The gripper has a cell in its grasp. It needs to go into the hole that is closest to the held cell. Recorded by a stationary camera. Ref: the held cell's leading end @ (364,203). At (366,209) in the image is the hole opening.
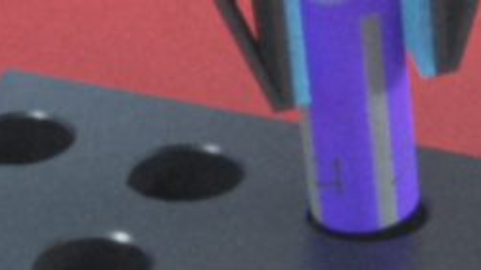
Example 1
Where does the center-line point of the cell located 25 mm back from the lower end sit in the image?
(348,45)

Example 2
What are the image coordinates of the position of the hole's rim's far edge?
(367,181)

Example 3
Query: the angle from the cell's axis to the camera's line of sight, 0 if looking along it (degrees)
55.2°

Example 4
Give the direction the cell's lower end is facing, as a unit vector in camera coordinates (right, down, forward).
[0.24, 0.74, 0.63]

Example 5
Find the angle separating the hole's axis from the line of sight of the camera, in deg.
60.4°

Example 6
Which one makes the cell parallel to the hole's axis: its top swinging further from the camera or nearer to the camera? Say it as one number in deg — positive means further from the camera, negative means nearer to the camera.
5.6

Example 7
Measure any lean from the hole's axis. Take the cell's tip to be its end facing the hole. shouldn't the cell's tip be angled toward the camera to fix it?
yes
